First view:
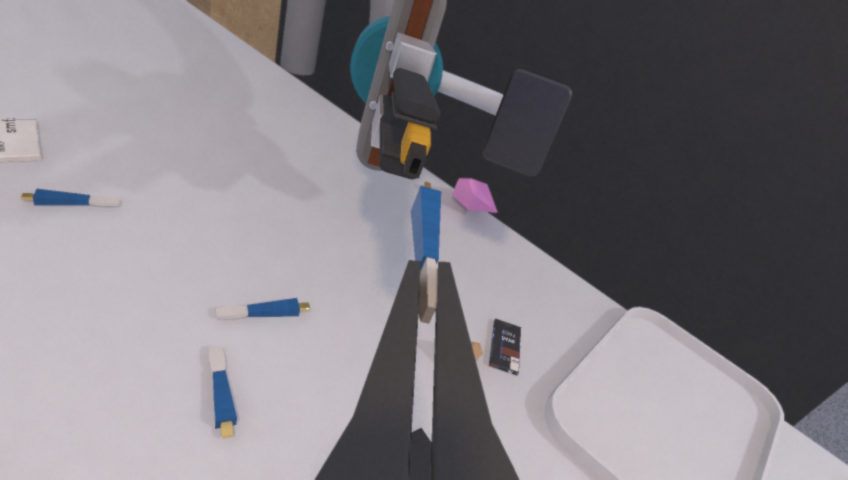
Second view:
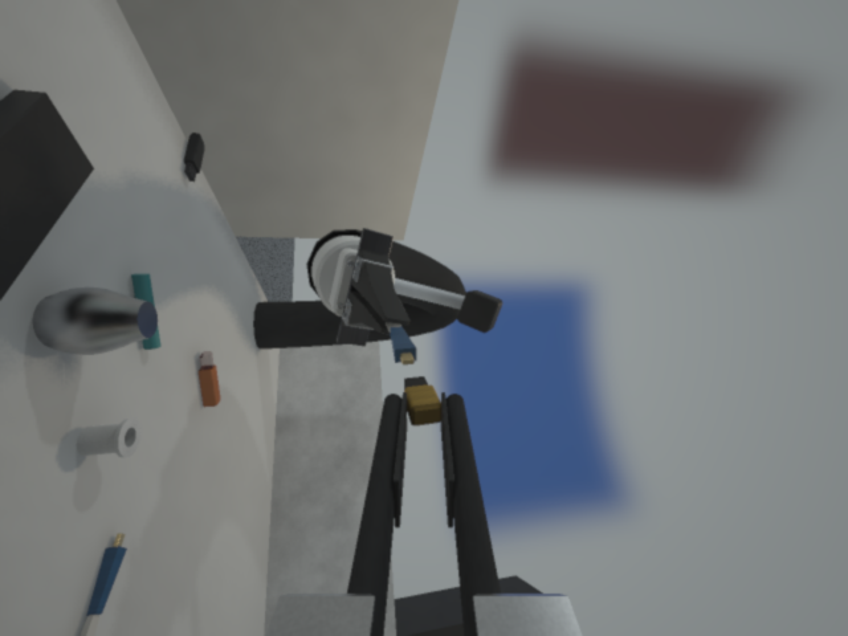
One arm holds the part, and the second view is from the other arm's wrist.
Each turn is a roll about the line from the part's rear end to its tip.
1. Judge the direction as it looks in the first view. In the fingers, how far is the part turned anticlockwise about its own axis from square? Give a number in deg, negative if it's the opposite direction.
-17
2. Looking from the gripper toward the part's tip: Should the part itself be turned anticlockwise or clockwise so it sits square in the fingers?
anticlockwise
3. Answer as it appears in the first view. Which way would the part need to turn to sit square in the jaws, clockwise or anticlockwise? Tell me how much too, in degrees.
anticlockwise, 17 degrees
